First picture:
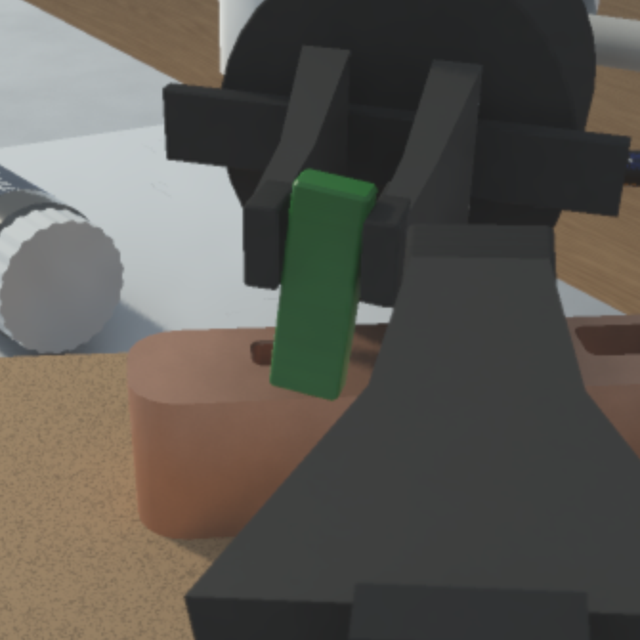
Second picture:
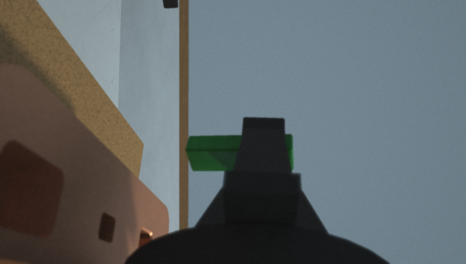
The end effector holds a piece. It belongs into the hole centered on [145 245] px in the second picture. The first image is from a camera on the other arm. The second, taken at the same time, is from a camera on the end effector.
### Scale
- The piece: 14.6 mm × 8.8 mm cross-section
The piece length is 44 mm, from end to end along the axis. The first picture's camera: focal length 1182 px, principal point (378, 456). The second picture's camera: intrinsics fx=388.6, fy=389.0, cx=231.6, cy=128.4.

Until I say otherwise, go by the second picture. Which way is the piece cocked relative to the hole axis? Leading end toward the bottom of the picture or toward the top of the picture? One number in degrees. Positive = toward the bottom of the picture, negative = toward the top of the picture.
1
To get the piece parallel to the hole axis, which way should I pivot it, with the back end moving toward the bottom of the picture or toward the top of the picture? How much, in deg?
1° down
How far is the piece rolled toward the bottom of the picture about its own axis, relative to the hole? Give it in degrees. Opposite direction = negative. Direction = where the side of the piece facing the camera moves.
-22
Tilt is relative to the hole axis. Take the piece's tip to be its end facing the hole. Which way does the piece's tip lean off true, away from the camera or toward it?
Away
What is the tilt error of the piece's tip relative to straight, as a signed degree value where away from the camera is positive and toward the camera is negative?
+6°
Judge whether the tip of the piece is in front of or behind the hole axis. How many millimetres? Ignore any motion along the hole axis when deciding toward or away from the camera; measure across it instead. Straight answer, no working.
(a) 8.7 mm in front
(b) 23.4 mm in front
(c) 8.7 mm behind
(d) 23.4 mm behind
c
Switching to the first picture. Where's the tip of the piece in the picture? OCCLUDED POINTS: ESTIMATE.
(307, 385)
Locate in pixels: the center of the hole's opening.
(289, 351)
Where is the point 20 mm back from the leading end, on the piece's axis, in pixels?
(319, 297)
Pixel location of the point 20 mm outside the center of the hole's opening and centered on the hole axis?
(289, 275)
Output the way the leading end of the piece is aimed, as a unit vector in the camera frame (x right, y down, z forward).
[-0.15, 0.82, 0.55]
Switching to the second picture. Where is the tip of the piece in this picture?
(190, 153)
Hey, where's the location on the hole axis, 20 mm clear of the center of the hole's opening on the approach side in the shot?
(195, 247)
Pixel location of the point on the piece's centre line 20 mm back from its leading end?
(236, 153)
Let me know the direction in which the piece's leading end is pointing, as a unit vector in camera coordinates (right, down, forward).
[-0.98, 0.02, 0.18]
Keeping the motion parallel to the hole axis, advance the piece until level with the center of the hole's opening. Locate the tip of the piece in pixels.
(157, 152)
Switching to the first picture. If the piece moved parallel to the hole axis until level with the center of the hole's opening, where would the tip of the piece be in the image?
(306, 442)
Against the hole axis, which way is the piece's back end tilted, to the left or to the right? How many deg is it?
6° right
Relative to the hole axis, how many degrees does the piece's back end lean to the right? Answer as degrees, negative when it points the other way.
6
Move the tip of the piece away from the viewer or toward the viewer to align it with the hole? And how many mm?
38.5 mm away
